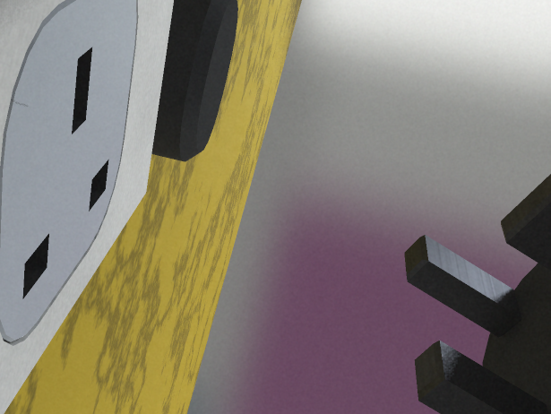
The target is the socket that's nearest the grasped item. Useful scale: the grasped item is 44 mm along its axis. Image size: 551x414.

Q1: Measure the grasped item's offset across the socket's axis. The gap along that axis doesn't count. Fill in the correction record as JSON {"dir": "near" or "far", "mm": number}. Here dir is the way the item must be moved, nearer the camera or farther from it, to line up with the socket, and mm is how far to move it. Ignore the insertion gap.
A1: {"dir": "near", "mm": 4}

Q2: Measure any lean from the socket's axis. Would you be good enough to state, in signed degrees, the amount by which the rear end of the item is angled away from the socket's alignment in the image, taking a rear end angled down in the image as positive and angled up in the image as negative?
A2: +17°

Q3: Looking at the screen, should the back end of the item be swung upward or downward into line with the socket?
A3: upward

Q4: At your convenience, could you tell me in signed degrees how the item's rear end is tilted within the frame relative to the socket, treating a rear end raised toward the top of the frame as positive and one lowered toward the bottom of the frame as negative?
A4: -17°

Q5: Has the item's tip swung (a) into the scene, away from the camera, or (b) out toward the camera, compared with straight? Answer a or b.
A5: b

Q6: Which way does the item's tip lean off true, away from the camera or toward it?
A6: Toward
